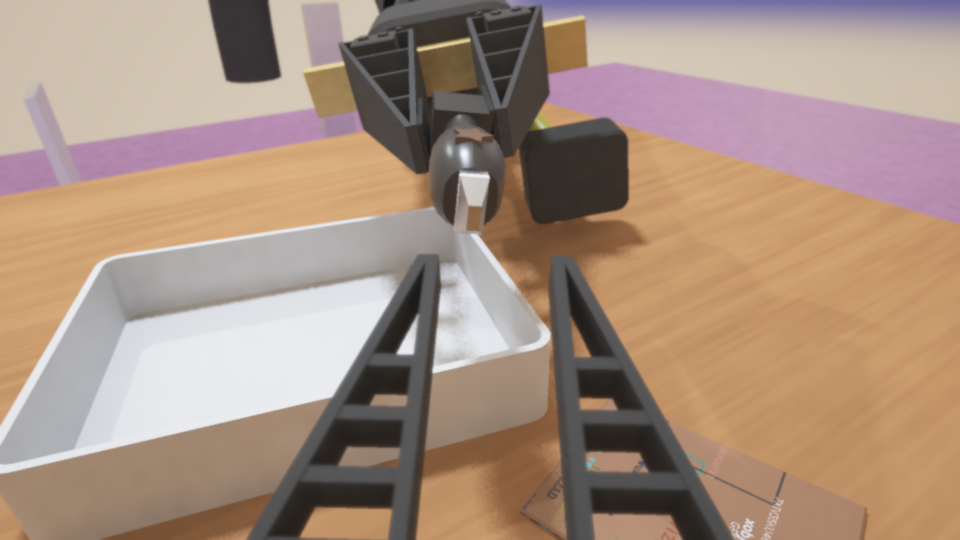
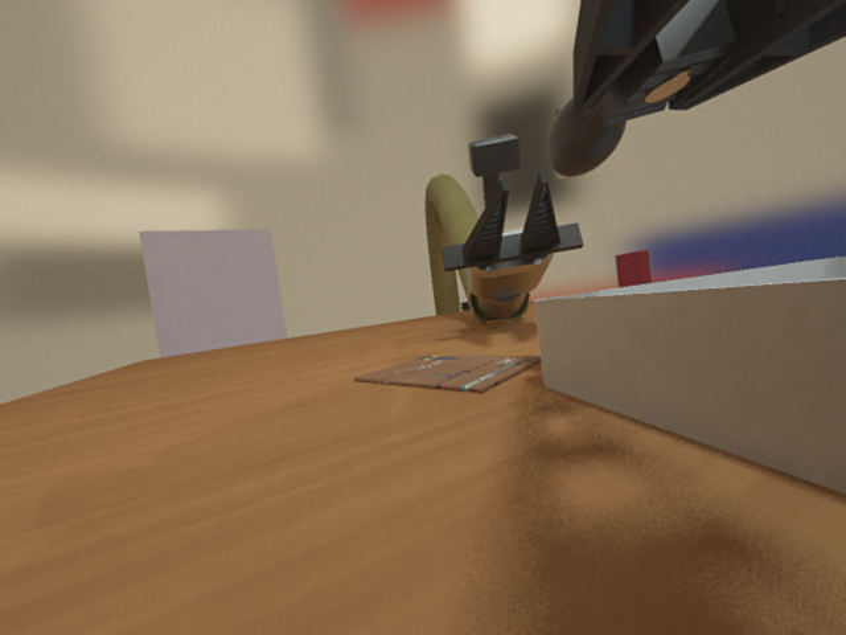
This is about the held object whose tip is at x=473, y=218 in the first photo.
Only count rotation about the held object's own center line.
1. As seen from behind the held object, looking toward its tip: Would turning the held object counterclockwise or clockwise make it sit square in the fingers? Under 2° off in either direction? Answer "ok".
clockwise

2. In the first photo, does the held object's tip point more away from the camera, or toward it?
toward

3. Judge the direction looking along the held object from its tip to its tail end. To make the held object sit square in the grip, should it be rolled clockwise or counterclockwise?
counterclockwise

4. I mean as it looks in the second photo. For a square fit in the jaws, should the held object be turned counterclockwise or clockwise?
clockwise

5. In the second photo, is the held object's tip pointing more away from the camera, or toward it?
away
